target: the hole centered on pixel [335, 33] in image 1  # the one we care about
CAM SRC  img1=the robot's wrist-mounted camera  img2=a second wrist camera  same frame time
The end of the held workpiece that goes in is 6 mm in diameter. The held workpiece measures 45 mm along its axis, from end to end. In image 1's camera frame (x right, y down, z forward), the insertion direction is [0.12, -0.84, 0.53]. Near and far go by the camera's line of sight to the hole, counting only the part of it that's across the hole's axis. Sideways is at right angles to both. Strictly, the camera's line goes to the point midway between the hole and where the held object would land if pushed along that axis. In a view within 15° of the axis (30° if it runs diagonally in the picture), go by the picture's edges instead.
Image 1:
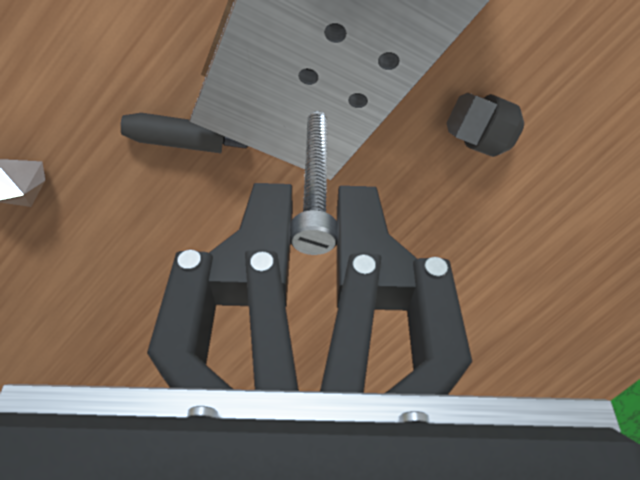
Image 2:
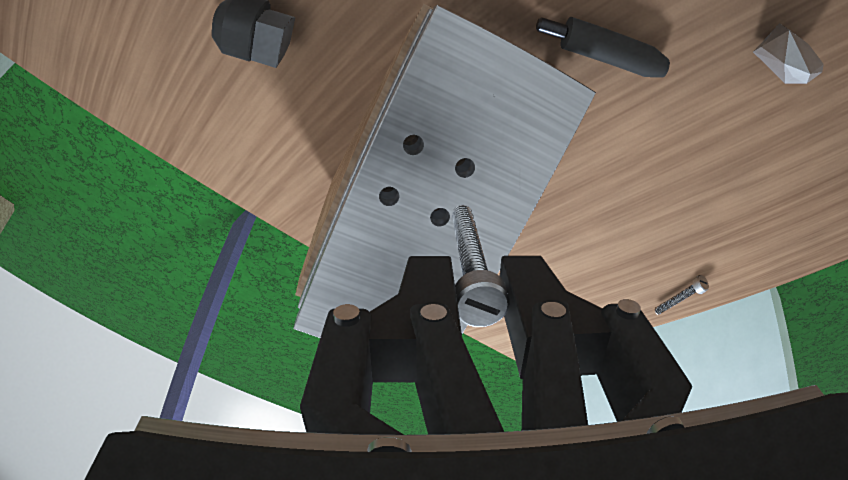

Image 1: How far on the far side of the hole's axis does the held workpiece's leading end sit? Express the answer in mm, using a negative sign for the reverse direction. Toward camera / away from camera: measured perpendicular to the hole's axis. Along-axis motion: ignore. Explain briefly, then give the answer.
Image 1: tip at [317, 118], hole at [335, 33]
Image 2: tip at [462, 213], hole at [440, 217]
Let g be the gap along the axis, d the offset away from image 1's camera, and s the offset to the right in image 1
s ≈ -1.2 mm
In image 1 it looks 23.5 mm out along the axis: 0.58 g + 0.81 d + 0.01 s = 23.5
In image 2 it looks 1.5 mm out along the axis: 0.39 g - 0.81 d - 0.44 s = 1.5
Solving: g = 25.2 mm, d = 11.0 mm
Answer: 11.0

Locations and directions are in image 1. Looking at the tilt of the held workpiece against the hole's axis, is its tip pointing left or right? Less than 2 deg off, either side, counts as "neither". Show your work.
Tip at [317, 118]
30 mm back along its center line: [315, 196]
If it were straight, that would be at [303, 200]
The difference has a component of 10.6 px right
At about 3.89 px/mm, that's 10.6 / 3.89 = 2.7 mm
Its back end leans asin(2.7 / 30) = 5° that way, so its tip points left
Answer: Left

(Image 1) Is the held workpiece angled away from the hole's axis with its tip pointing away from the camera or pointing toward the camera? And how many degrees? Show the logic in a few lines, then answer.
If it were straight, the held workpiece would be seen about 45° from end-on
It's seen about 40° from end-on
Its back end leans 45 - 40 = 5° toward the camera, so its tip points away from the camera
Answer: Away, 5 deg
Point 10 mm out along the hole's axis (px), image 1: [331, 54]
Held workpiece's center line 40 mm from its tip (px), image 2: [479, 293]
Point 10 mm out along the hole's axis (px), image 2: [444, 228]
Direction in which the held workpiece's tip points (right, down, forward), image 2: [-0.02, -0.47, 0.88]
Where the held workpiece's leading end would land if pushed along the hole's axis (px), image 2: [447, 187]
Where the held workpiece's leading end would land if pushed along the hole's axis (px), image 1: [326, 62]

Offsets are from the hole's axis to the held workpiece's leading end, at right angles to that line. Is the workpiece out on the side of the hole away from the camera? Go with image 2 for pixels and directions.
No

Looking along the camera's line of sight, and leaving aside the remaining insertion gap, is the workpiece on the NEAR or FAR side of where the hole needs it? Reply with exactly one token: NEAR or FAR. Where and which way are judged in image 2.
NEAR
